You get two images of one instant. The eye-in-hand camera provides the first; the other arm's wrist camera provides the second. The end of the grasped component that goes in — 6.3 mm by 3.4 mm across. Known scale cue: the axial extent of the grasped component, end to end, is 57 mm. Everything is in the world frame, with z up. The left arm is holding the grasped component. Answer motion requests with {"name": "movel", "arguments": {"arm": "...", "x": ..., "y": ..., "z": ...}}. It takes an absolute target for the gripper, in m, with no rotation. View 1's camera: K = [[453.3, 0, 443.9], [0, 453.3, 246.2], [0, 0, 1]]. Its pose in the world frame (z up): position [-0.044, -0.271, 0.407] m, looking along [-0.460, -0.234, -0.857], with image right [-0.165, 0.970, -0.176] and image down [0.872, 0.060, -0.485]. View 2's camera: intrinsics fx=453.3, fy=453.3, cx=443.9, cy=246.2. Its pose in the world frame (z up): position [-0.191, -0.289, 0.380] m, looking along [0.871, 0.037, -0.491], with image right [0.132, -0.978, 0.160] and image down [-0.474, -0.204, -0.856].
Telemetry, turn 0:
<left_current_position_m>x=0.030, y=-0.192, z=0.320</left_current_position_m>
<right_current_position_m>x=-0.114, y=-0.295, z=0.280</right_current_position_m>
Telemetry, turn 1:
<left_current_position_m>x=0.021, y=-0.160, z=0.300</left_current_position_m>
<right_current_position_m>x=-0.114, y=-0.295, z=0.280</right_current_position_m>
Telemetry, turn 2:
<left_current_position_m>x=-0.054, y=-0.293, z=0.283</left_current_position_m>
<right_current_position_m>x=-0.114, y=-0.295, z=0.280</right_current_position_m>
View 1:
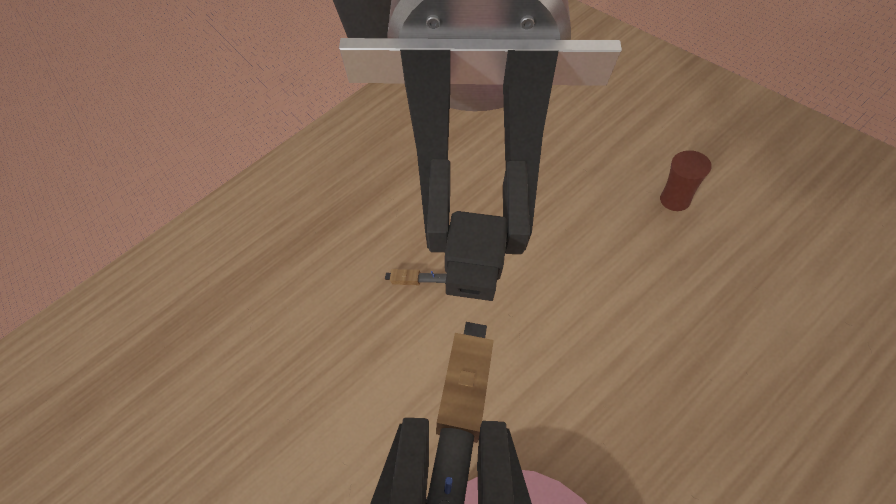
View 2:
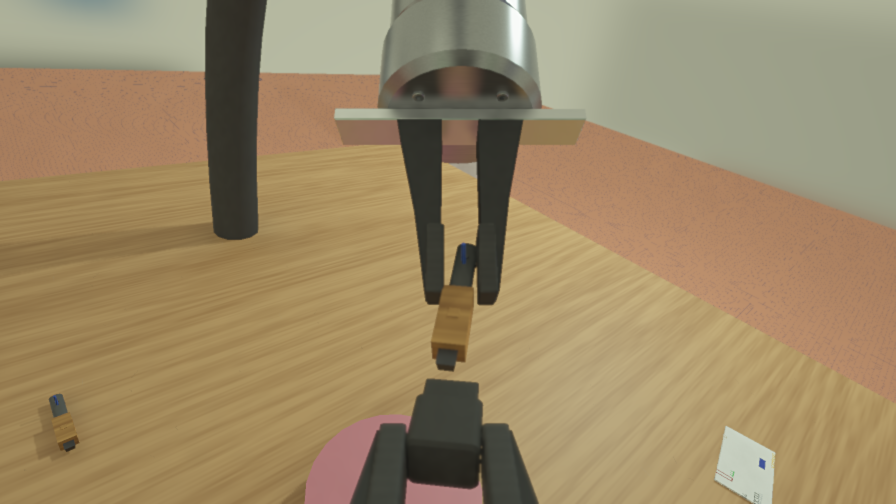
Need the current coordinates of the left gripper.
x=-0.054, y=-0.293, z=0.283
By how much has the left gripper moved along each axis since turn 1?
x=-0.075, y=-0.133, z=-0.017
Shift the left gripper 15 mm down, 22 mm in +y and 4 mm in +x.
{"name": "movel", "arguments": {"arm": "left", "x": -0.050, "y": -0.271, "z": 0.268}}
